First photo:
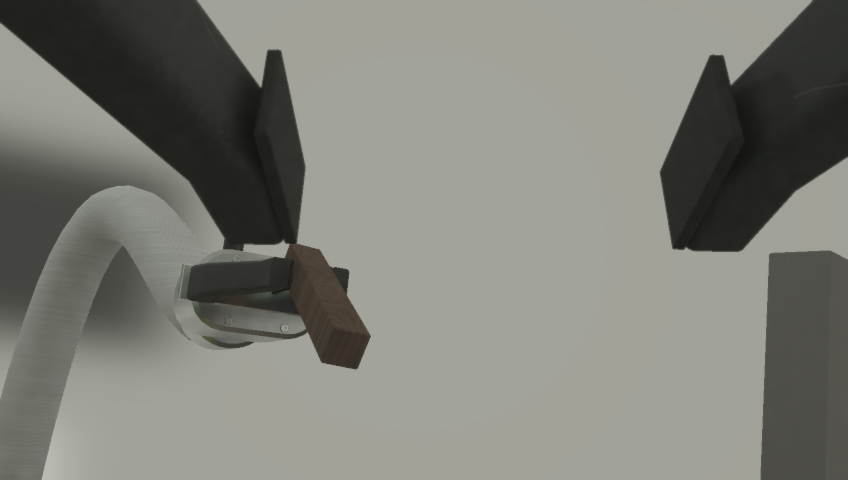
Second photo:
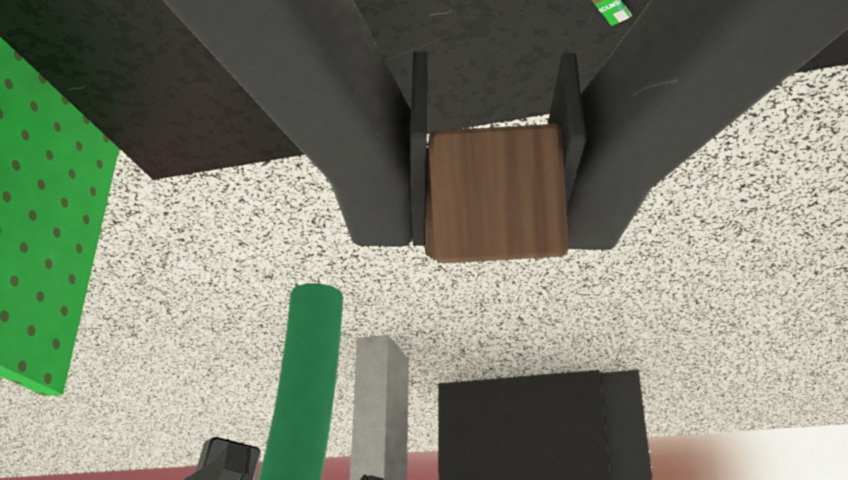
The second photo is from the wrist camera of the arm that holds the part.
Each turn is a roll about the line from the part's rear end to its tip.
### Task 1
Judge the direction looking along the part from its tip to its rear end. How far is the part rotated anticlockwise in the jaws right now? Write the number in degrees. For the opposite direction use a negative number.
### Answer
-4.2
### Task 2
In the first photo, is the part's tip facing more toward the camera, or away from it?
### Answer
toward
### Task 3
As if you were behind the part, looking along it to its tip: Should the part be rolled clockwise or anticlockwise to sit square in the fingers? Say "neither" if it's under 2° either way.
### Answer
clockwise
